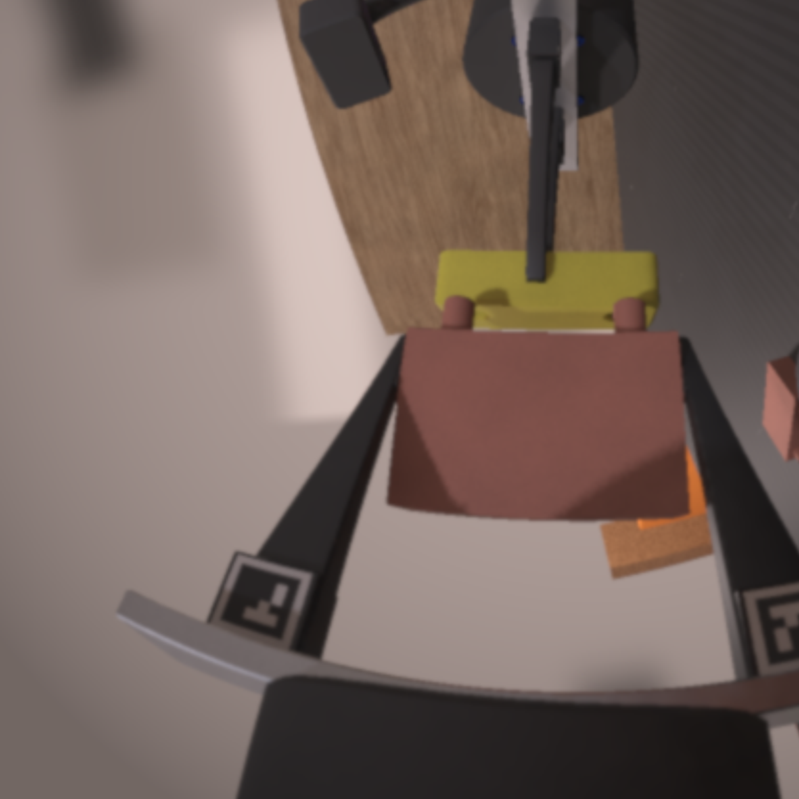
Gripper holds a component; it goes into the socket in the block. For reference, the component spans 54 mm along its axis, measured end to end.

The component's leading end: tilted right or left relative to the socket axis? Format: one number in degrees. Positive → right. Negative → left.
1

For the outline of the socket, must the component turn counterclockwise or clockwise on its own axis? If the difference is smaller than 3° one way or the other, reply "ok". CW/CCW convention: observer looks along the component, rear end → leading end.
ok

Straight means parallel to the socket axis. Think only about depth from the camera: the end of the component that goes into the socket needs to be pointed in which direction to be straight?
Toward the camera

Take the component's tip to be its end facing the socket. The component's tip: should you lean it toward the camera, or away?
toward

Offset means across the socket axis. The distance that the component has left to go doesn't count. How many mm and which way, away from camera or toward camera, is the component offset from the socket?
21.5 mm toward the camera.

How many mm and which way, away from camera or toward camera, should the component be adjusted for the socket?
21.5 mm away from the camera.

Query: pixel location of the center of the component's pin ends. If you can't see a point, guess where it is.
(543, 303)

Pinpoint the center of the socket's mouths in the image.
(546, 317)

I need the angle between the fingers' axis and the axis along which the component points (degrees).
28°

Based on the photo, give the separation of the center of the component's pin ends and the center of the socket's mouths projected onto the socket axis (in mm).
2.6 mm

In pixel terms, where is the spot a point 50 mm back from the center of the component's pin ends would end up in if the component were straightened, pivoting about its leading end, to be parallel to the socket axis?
(540, 502)

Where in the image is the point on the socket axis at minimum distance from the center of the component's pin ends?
(546, 325)

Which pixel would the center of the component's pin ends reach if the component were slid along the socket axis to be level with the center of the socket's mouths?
(544, 293)
